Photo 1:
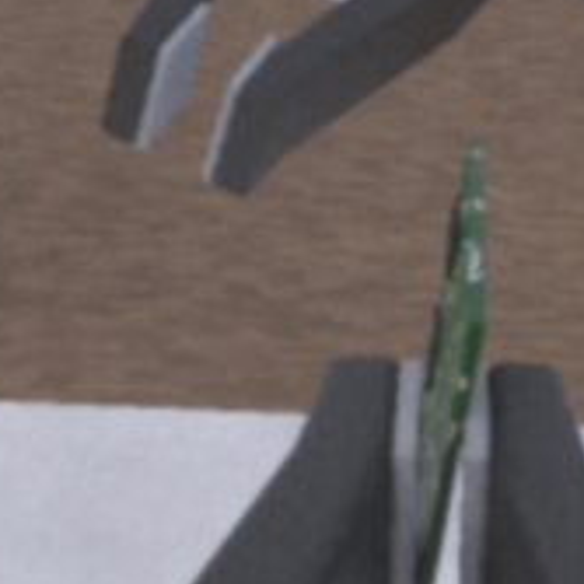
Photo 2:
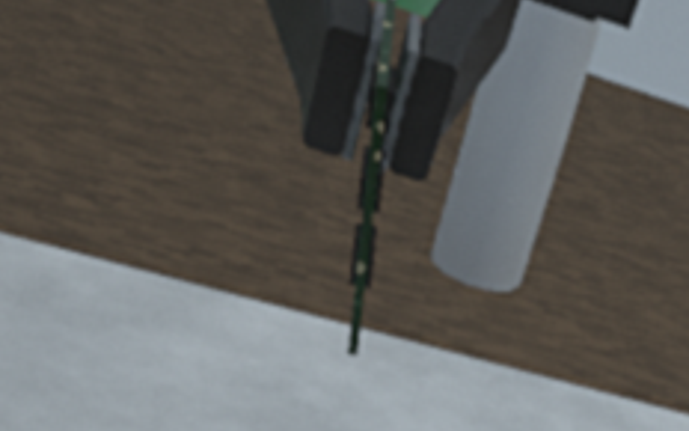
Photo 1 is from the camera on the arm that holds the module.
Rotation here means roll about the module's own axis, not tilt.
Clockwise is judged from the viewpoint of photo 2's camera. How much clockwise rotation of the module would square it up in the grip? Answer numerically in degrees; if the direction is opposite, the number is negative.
8

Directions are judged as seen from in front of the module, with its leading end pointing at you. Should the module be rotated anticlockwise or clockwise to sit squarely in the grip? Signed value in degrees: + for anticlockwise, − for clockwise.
-8

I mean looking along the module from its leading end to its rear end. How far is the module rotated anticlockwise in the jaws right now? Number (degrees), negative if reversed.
8

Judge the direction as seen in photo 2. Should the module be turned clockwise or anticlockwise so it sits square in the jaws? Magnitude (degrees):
Clockwise, 8°
